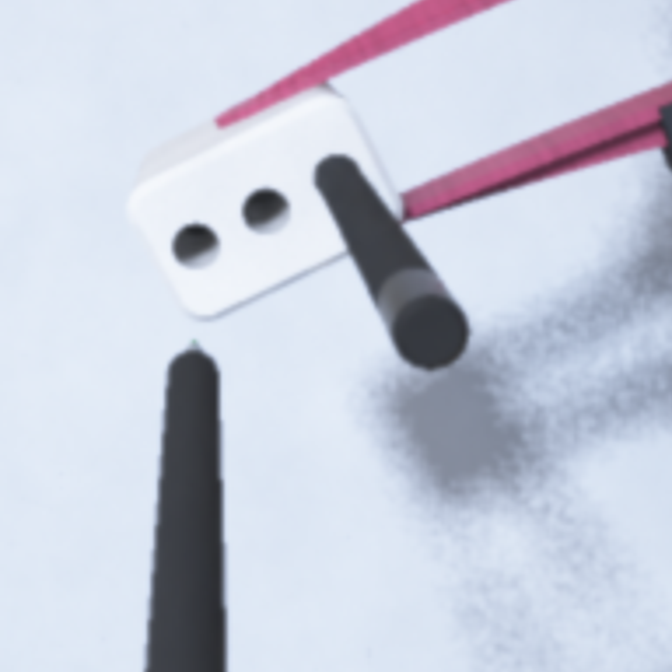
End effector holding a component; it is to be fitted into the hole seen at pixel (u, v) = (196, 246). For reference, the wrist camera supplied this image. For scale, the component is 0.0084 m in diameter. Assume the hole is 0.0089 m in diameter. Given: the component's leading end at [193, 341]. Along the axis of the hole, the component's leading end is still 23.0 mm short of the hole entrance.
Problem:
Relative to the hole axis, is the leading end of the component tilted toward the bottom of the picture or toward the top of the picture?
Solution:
Up

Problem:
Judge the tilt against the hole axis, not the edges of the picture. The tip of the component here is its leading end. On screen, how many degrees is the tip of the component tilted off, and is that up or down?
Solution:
3°, up

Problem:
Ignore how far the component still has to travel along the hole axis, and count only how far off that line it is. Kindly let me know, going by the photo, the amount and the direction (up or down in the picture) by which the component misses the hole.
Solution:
Down, 11.7 mm

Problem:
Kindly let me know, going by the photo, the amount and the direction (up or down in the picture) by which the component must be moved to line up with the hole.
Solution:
Up, 11.7 mm

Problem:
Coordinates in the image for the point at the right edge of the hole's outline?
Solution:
[220, 246]

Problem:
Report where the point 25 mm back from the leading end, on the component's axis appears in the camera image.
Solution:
[192, 392]

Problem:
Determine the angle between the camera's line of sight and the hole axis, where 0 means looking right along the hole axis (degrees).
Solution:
12

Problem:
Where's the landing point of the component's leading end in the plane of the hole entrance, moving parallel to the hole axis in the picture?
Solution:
[194, 308]
